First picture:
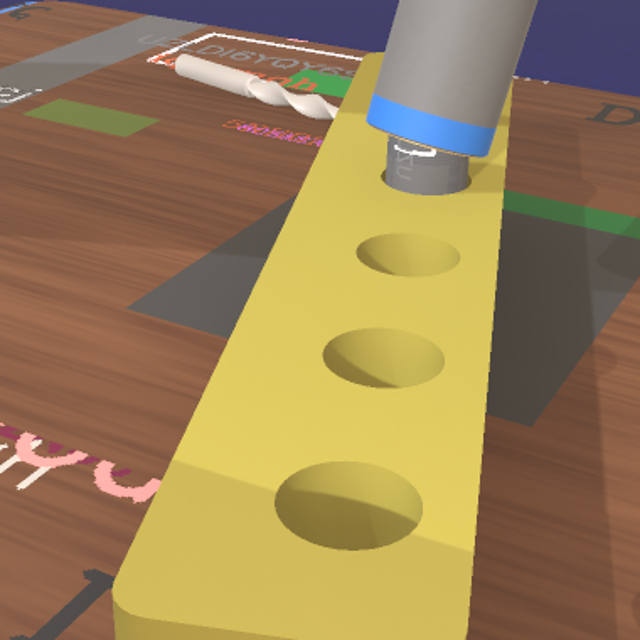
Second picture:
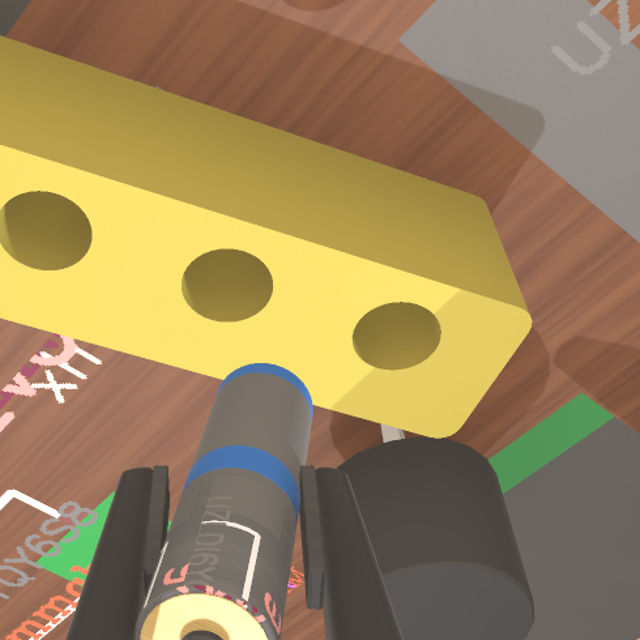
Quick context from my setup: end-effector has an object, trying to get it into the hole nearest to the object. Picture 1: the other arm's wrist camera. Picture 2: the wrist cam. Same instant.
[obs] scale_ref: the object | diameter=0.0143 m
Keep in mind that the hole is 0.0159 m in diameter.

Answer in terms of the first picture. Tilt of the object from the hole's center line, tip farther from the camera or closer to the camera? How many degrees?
13° closer
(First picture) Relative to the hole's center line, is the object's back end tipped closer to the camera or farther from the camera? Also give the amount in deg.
13° farther
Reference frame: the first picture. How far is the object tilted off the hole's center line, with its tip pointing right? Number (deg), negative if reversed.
-13
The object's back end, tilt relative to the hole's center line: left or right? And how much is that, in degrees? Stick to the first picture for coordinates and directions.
13° right
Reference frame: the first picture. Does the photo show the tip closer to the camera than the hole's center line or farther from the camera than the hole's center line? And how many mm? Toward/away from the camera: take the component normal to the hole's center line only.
4.9 mm closer
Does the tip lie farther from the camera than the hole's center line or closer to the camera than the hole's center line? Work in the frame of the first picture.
Closer
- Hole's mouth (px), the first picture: (383, 356)
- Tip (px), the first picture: (425, 140)
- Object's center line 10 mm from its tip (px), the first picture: (452, 51)
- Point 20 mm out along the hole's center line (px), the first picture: (393, 213)
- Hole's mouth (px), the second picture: (227, 286)
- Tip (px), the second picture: (264, 406)
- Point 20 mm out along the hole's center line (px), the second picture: (226, 363)
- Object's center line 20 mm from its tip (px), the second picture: (245, 481)
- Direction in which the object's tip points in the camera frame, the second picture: [0.15, -0.33, 0.93]
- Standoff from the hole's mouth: 31.1 mm
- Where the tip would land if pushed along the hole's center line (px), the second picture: (259, 278)
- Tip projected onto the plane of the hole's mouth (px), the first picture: (406, 377)
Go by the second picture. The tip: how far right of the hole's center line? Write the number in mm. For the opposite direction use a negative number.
5.6
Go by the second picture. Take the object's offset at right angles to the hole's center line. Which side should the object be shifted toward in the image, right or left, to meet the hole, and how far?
Left, 5.6 mm
